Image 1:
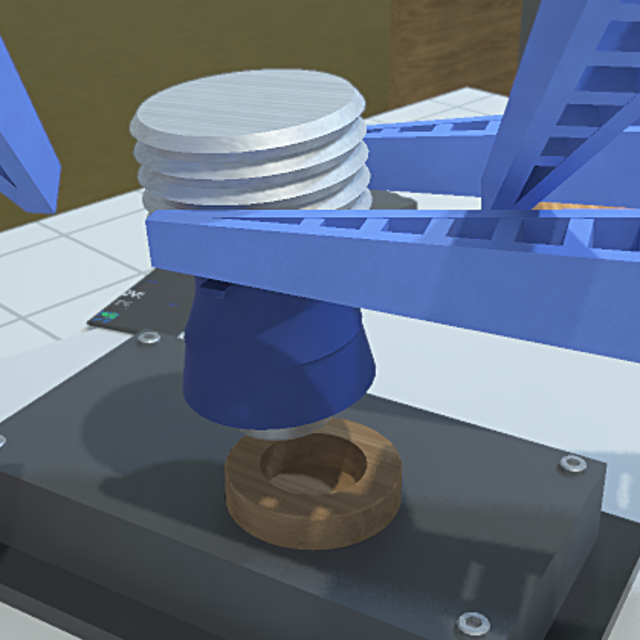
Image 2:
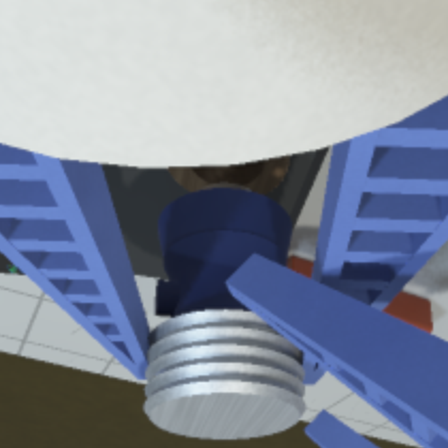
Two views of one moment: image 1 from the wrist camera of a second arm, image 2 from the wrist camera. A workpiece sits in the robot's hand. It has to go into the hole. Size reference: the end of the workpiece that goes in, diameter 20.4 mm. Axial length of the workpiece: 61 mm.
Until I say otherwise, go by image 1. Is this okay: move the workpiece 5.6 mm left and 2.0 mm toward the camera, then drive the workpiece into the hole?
No. That move goes the wrong way. Swing the workpiece's tail end 5 deg right, pivoting on its tip. Shift the workpiece 5.6 mm right and 2.0 mm toward the camera. Then slide it straight in.
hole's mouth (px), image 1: (313, 462)
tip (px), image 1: (283, 411)
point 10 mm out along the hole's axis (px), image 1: (313, 418)
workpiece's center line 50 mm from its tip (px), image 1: (253, 161)
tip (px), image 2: (225, 205)
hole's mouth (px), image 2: (226, 160)
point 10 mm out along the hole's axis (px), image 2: (225, 189)
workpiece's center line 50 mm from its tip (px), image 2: (225, 377)
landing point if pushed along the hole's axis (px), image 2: (227, 176)
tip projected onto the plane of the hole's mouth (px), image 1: (284, 457)

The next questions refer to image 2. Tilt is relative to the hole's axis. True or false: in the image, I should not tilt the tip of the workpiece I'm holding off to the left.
True

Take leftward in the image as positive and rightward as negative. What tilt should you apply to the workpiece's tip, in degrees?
-3°
